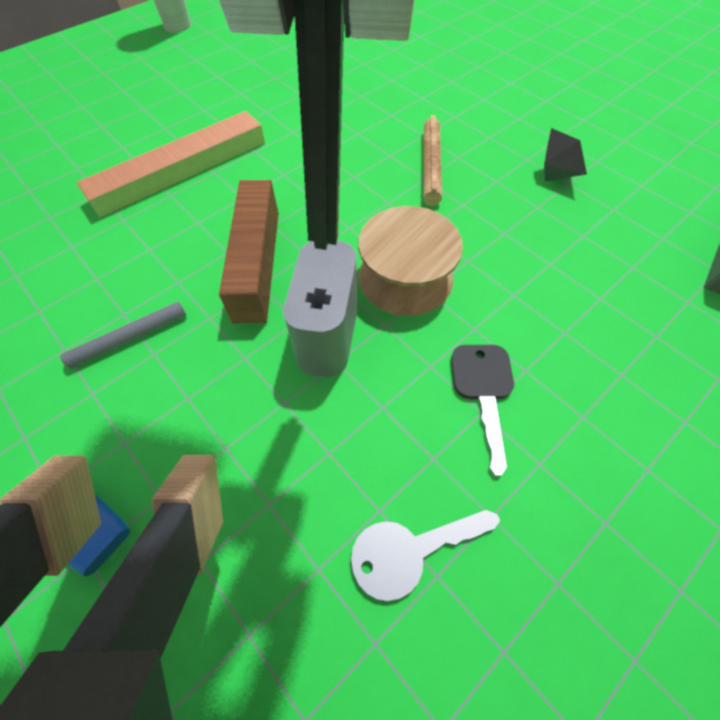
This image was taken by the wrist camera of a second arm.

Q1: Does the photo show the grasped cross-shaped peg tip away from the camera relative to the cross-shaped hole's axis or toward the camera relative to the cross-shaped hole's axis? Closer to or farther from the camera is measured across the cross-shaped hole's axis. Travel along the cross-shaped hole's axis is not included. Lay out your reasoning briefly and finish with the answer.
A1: Leading end at [323, 238], cross-shaped hole at [318, 298]
Gap along the axis ≈ 34.8 mm
Pushed straight in, it lands at [331, 310]
Its miss has a component of 13.7 px toward the camera
Scale that way ≈ 2.25 px/mm
Offset = 13.7 / 2.25 = 6.1 mm
So: Toward
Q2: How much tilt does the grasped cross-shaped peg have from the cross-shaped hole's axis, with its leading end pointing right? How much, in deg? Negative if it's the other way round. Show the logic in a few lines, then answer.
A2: Leading end at [323, 238]
50 mm back along its center line: [320, 38]
If it were straight, that would be at [300, 35]
The difference has a component of 18.8 px right
At about 5.52 px/mm, that's 18.8 / 5.52 = 3.4 mm
Its top leans asin(3.4 / 50) = 4° that way, so its leading end points left
So: -4
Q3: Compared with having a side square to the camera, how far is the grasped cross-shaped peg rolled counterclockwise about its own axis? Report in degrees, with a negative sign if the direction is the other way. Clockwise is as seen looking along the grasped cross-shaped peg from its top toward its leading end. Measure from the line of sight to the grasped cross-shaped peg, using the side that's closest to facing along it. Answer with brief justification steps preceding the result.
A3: Across its leading end, its midline runs from [308, 236] to [337, 241]
Square to the camera, that would run from [308, 238] to [337, 238]
So it's rolled about 11° clockwise
So: -11
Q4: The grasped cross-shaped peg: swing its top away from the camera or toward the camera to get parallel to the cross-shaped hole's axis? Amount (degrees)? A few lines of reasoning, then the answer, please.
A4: If it were straight, the grasped cross-shaped peg would be seen about 45° from end-on
It's seen about 44° from end-on
Its top leans 45 - 44 = 1° toward the camera, so its leading end points away from the camera
So: Away, 1°
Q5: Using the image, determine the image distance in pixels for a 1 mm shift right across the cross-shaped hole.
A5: 2.8
